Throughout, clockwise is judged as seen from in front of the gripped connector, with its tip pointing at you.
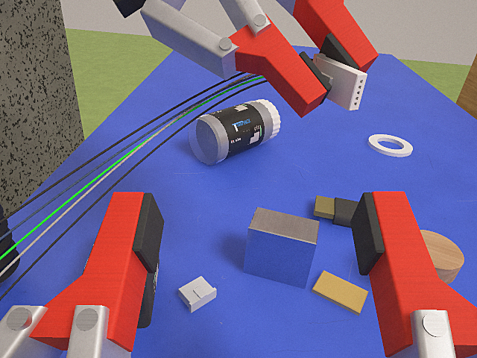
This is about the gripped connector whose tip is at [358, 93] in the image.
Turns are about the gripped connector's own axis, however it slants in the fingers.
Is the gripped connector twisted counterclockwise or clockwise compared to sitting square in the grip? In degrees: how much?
Clockwise, 31 degrees
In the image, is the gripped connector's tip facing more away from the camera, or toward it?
Toward
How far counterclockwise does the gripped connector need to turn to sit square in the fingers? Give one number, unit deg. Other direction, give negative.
31
